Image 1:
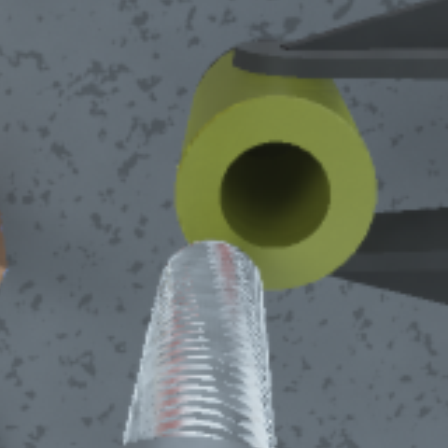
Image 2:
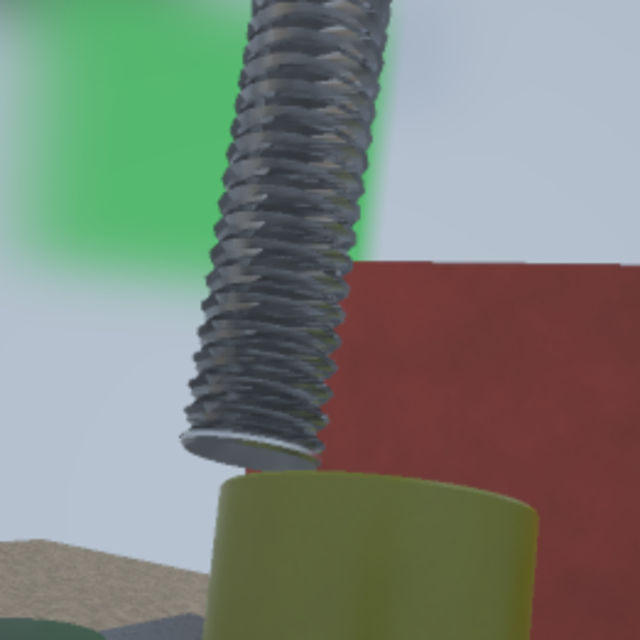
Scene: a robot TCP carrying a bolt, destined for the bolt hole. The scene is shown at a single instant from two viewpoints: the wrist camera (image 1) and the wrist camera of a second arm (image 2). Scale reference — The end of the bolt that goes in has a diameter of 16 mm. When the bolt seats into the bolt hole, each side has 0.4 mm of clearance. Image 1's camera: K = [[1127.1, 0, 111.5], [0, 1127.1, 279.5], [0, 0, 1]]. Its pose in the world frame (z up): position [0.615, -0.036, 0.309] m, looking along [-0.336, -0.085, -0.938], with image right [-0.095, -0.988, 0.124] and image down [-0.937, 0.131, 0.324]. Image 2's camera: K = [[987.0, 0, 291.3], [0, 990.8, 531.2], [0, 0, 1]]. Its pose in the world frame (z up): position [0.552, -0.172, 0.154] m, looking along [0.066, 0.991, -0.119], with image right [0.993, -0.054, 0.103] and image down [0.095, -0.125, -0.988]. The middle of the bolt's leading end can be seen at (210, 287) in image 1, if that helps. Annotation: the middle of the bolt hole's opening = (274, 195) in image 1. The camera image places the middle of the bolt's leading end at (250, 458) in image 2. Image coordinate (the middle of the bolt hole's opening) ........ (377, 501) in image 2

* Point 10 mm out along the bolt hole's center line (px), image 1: (276, 213)
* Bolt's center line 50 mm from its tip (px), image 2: (318, 25)
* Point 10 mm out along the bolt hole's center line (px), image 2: (387, 401)
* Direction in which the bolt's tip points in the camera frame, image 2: [-0.15, 0.98, -0.11]
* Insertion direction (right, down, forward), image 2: [-0.11, 0.99, -0.11]
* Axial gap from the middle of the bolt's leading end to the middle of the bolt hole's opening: 4.7 mm
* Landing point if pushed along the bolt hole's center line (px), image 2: (245, 501)
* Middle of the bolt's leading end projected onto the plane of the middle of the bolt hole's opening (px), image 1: (210, 277)

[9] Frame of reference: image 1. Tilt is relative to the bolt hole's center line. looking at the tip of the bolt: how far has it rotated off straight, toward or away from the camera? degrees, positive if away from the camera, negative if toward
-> +3°

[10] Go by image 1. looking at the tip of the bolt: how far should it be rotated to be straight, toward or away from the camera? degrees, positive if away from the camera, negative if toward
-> -3°

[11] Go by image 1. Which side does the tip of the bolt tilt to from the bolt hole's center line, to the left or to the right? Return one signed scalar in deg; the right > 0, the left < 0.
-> 0

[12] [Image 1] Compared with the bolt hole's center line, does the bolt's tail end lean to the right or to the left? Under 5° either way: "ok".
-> ok

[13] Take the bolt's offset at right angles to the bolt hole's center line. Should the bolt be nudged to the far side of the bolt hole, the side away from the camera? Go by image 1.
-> No

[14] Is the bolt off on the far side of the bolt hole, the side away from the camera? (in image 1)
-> Yes
